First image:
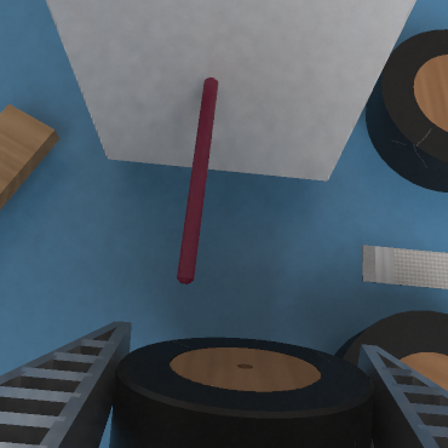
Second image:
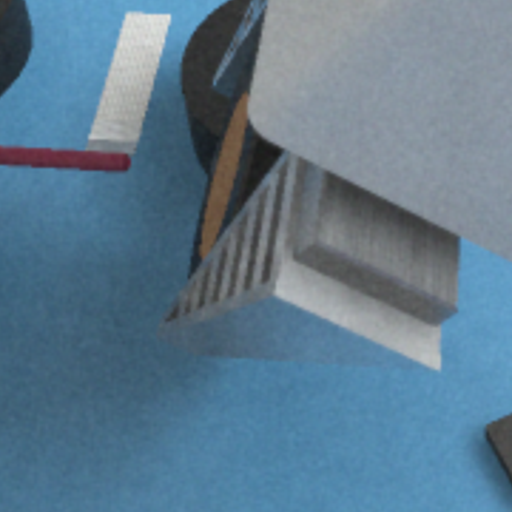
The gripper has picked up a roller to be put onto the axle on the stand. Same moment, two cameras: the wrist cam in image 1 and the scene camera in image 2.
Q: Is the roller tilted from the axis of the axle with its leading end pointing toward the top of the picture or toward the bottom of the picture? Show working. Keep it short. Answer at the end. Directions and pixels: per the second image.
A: Leading end at [224, 174]
10 mm back along its center line: [276, 188]
If it were straight, that would be at [278, 177]
The difference has a component of 10.4 px toward the bottom of the picture
At about 5.58 px/mm, that's 10.4 / 5.58 = 1.9 mm
Its back end leans asin(1.9 / 10) = 11° that way, so its leading end points toward the top of the picture
Answer: up
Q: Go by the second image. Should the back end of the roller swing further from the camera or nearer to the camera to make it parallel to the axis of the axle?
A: nearer
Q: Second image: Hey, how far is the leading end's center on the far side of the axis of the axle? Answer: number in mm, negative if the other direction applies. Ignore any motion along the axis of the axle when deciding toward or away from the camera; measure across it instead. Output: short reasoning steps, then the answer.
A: The second image: leading end at [224, 174], axle at [129, 162]
The first image: leading end at [245, 366], axle at [184, 283]
Let g be the gap along the axis, d the offset away from the second image's camera, and s the offset downward in the second image
s ≈ 1.1 mm
In the second image it looks 17.3 mm out along the axis: 0.97 g + 0.25 d = 17.3
In the first image it looks 14.8 mm across the axis (right is positive): 0.66 d - 0.75 s = 14.8
Solving: g = 11.7 mm, d = 23.7 mm
Answer: 23.7
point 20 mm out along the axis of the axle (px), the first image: [169, 400]
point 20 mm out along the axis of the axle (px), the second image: [247, 169]
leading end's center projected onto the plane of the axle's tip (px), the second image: [161, 171]
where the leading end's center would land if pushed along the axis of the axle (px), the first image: [249, 309]
